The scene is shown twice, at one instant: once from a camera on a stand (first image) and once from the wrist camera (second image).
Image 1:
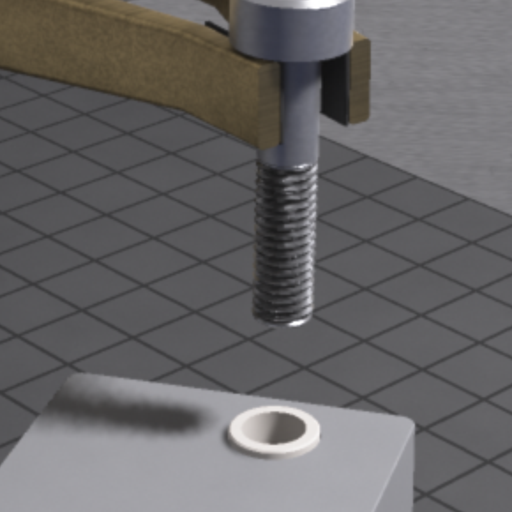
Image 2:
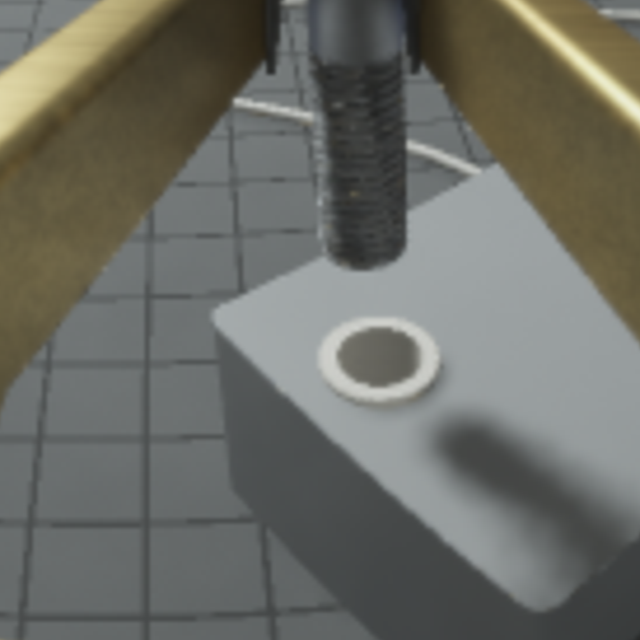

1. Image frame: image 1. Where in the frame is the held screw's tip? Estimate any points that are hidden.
(282, 315)
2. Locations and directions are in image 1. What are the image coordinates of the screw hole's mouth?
(274, 427)
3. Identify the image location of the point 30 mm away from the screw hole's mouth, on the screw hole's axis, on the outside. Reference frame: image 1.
(273, 292)
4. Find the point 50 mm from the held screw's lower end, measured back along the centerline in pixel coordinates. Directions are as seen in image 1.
(289, 72)
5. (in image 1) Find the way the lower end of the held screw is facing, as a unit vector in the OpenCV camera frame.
[-0.05, 0.90, 0.43]
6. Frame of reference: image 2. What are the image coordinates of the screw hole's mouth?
(380, 356)
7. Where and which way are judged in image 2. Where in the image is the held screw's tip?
(364, 245)
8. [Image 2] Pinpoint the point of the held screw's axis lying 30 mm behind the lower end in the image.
(356, 62)
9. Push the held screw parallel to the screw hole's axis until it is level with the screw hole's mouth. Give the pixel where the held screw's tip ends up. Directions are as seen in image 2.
(362, 360)
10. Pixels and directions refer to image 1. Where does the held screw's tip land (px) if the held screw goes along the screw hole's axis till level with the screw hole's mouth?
(282, 422)
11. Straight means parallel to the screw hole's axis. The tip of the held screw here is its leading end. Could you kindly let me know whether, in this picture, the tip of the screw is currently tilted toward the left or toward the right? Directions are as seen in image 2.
The tip is tilted toward the right.
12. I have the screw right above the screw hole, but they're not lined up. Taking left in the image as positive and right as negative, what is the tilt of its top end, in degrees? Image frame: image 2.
2°
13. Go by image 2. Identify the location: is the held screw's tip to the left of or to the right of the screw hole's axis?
left
